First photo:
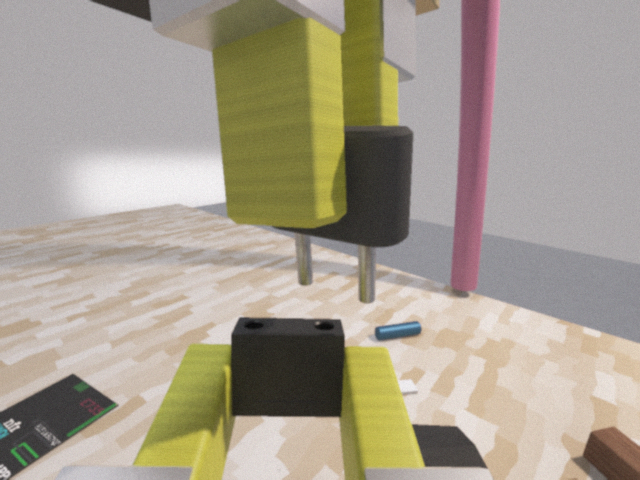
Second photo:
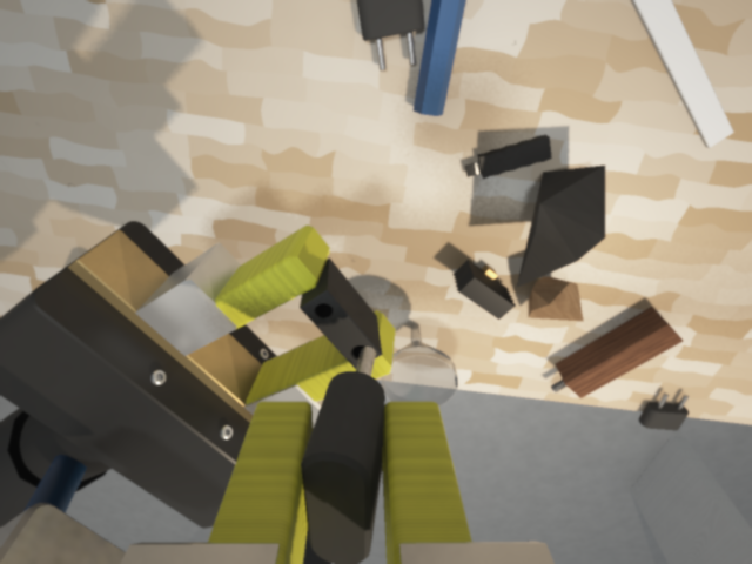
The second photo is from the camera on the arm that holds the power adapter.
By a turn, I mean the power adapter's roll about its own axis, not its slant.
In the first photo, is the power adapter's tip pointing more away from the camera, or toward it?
away
